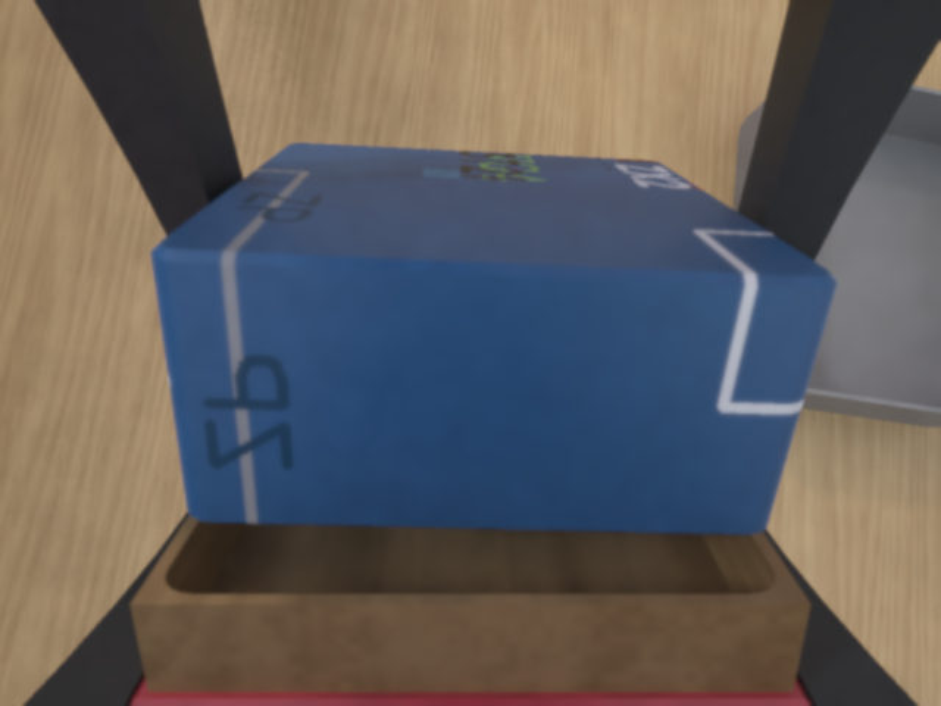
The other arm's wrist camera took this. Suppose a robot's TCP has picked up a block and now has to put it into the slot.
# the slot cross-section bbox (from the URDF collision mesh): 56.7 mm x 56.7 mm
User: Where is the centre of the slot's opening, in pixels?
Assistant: (470,444)
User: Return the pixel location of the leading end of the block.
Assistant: (473,392)
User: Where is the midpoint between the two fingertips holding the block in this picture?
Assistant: (483,292)
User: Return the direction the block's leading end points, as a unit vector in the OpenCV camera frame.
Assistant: [-0.05, 0.91, 0.42]
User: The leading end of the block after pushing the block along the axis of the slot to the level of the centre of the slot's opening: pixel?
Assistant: (473,432)
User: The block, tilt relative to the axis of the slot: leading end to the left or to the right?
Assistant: left
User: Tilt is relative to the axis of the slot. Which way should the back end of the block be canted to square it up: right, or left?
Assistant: It should be canted left.
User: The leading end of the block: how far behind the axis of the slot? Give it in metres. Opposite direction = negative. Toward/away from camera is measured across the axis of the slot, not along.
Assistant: 0.003
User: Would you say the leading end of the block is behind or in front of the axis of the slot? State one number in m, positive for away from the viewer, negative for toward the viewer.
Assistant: 0.003
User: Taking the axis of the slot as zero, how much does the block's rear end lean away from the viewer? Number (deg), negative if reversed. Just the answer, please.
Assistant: -4
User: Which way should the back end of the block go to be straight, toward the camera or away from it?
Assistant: Away from the camera, by 4°.
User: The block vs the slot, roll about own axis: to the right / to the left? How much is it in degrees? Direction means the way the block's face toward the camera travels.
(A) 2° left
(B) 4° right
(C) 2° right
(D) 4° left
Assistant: C
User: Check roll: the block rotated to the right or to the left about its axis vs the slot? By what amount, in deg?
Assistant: 2° right
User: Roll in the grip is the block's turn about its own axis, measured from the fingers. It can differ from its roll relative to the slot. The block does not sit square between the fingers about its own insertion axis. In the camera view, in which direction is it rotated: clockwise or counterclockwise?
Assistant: Counterclockwise
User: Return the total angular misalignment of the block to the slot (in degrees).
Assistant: 5
